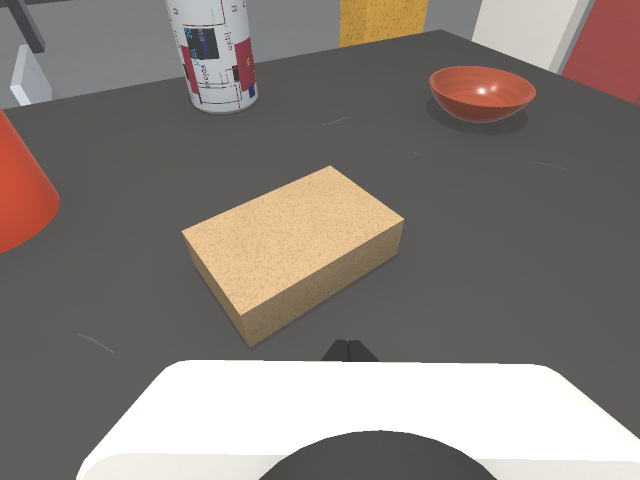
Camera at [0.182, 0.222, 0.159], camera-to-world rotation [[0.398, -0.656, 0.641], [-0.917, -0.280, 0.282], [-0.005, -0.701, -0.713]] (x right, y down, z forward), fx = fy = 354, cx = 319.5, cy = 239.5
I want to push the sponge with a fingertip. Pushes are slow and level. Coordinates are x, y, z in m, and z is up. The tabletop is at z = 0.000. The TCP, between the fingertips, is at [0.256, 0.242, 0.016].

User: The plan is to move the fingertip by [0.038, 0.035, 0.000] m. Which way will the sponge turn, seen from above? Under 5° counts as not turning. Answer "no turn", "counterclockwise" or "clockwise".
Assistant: no turn
